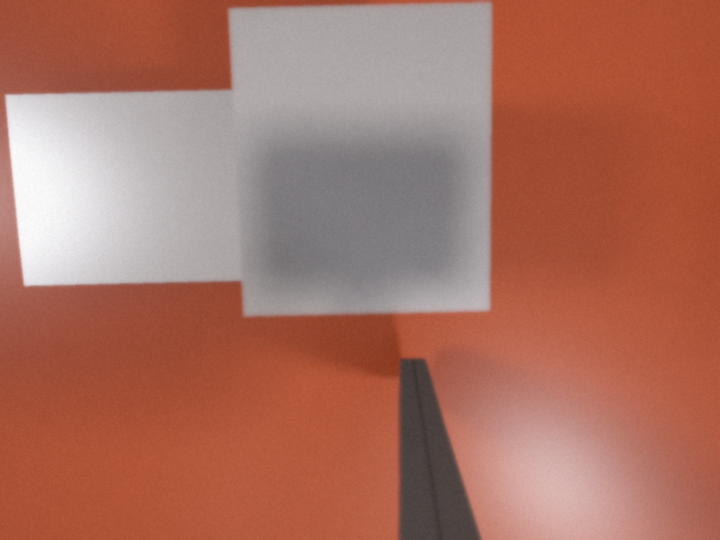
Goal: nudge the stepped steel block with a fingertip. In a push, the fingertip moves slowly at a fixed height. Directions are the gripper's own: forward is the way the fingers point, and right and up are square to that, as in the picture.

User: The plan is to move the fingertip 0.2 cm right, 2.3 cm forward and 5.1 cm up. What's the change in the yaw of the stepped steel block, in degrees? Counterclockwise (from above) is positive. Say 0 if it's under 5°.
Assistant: 45

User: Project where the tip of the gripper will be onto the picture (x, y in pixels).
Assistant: (422, 95)

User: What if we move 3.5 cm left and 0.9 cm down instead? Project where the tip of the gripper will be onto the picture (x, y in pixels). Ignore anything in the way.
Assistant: (247, 411)

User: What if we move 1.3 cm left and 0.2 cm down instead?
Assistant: (347, 385)

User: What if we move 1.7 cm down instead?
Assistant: (407, 433)
